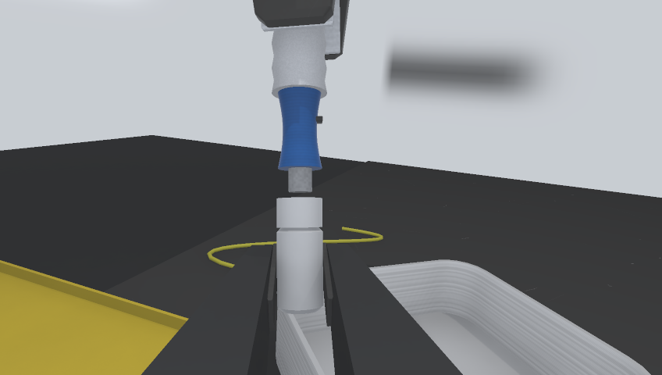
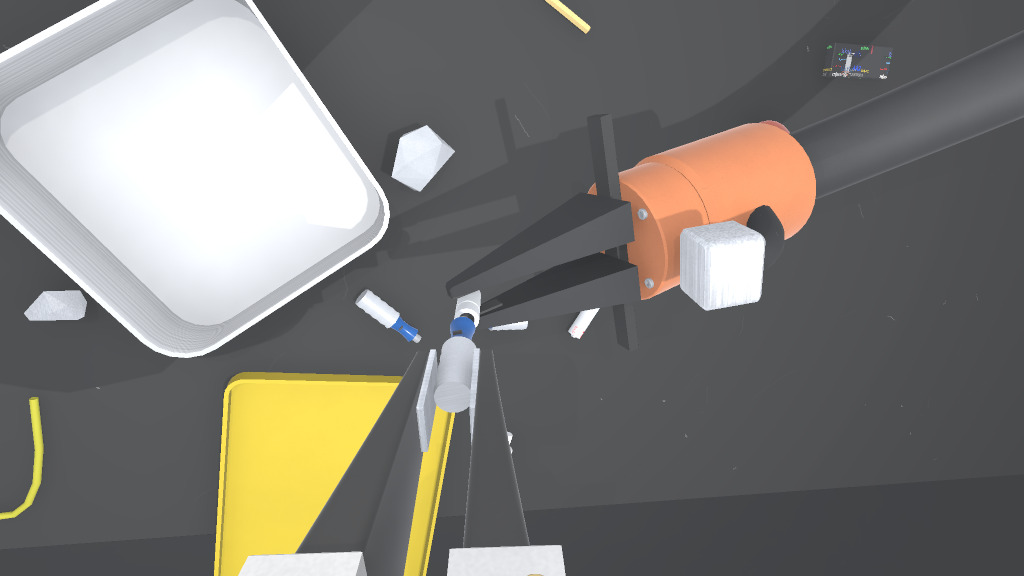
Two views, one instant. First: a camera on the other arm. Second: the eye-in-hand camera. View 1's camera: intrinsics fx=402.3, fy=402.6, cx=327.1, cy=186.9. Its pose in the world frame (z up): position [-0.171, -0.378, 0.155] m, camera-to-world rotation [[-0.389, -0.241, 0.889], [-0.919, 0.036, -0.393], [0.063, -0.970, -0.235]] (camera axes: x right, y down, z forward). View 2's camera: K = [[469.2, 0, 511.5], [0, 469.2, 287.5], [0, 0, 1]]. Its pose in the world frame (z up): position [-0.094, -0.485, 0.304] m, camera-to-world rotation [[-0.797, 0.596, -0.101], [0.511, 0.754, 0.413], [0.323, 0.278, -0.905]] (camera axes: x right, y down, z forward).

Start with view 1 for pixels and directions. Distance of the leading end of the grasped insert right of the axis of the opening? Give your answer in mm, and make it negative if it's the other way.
0.2
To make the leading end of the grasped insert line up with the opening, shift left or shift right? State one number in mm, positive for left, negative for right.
0.2
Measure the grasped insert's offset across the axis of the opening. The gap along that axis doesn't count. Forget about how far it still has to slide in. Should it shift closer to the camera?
Yes
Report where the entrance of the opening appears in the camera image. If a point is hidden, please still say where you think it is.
(299, 198)
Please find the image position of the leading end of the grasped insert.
(300, 192)
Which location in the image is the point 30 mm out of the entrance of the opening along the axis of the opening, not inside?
(298, 65)
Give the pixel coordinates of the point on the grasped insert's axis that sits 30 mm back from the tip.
(299, 61)
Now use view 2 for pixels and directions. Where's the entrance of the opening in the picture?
(466, 319)
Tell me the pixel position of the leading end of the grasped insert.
(463, 321)
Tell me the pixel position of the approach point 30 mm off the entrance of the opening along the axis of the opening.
(461, 361)
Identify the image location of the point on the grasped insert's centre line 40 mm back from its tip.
(455, 381)
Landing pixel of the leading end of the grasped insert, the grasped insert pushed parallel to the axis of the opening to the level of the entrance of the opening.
(463, 319)
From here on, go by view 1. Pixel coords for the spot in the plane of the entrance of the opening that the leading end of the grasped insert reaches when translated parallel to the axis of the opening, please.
(300, 198)
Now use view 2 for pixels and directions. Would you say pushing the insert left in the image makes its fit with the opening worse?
Yes
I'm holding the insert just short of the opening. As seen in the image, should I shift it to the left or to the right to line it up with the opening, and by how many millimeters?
To the right, 1.2 mm
